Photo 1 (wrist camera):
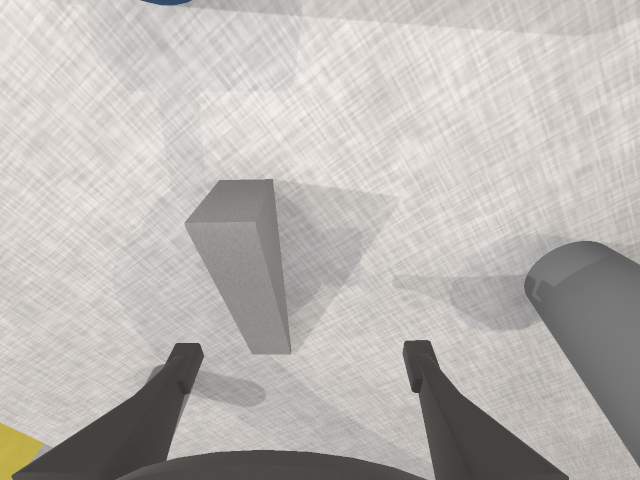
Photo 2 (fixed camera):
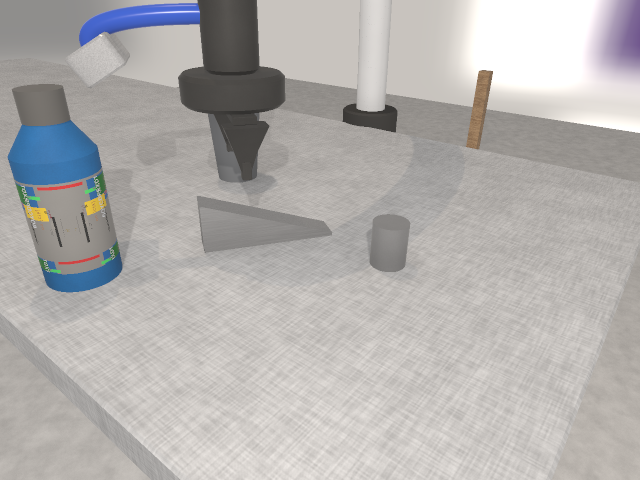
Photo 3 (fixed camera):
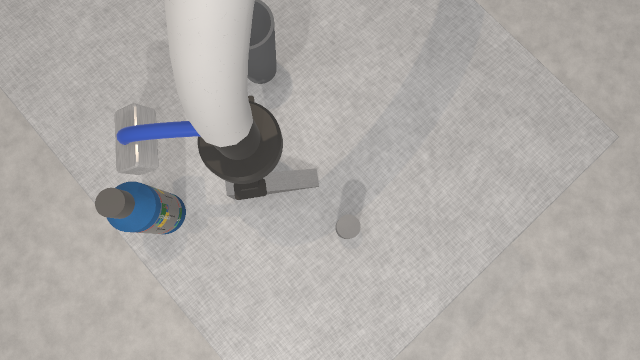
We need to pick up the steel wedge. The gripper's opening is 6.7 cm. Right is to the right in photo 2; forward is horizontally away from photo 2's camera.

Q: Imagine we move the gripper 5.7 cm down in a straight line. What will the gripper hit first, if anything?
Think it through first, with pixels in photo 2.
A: Path of the gripper's tip: (238, 163) to (242, 223)
Height above the table: 6.0 cm to 0.3 cm
After 3.1 cm, a finger hits the steel wedge at (244, 214).
Answer: The steel wedge
